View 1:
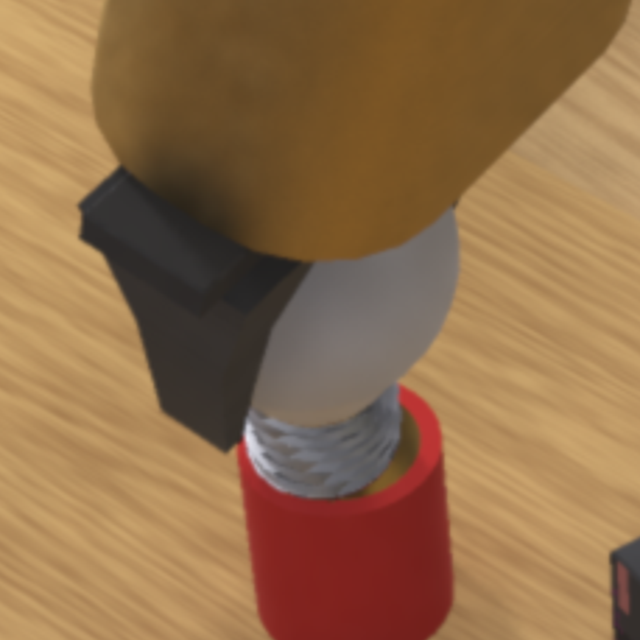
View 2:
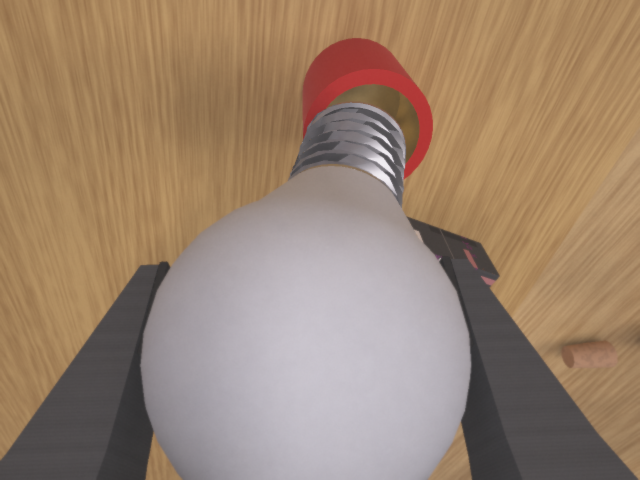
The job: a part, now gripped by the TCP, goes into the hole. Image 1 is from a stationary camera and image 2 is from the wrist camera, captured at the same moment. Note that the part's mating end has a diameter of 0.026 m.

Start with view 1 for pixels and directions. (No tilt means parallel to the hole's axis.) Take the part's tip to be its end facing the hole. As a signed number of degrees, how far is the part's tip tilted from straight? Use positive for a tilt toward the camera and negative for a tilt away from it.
-17°

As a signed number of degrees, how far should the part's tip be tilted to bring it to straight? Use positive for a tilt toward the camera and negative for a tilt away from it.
+17°

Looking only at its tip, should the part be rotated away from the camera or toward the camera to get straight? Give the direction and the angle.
Toward the camera, 17°

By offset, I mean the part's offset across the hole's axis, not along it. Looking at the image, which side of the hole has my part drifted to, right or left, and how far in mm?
Left, 2.3 mm

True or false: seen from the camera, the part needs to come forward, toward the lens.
False

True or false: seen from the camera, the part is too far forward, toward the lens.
True
